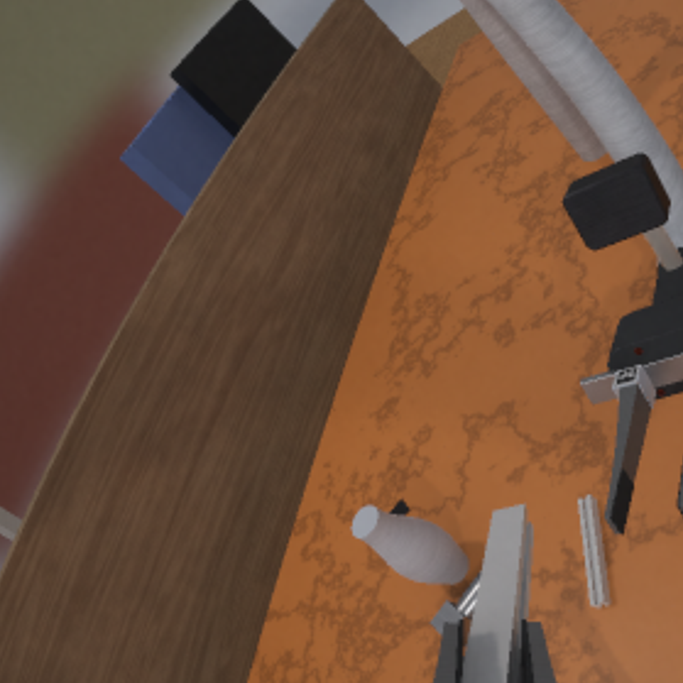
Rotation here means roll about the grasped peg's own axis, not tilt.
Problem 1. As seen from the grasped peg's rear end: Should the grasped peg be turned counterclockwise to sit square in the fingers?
No
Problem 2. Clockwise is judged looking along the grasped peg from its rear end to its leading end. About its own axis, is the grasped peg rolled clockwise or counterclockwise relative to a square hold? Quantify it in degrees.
Counterclockwise, 18°
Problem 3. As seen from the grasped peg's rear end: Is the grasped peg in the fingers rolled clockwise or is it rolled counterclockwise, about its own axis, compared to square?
Counterclockwise
